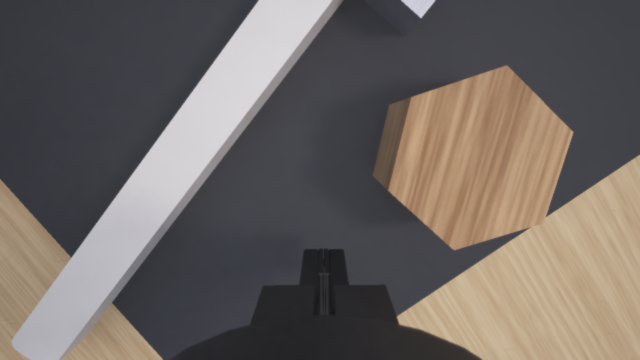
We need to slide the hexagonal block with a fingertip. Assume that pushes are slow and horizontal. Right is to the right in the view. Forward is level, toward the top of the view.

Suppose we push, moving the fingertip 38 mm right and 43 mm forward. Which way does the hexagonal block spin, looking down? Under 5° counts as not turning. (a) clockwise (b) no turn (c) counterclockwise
a

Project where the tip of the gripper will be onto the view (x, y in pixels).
[411, 176]
